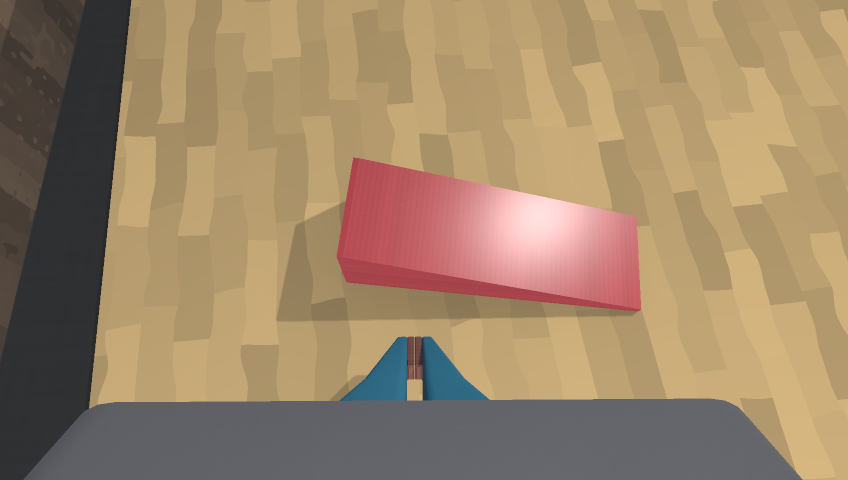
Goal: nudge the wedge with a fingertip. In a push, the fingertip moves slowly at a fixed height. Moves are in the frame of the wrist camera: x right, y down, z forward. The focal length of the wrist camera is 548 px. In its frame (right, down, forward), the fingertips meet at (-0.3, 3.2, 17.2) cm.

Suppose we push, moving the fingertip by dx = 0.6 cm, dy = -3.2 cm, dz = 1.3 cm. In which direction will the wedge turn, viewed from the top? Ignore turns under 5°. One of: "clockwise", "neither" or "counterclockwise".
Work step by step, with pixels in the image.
The push goes from (414, 342) to (433, 240).
In the image, it goes mostly up.
The center of mass is at (458, 237). Projected to the push's height, it's at (459, 230).
The push's line passes left of the center of mass.
Pushing up, left of the center of mass, turns it clockwise.
Answer: clockwise

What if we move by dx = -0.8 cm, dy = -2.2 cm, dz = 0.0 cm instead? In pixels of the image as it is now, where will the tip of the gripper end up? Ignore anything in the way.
(388, 273)
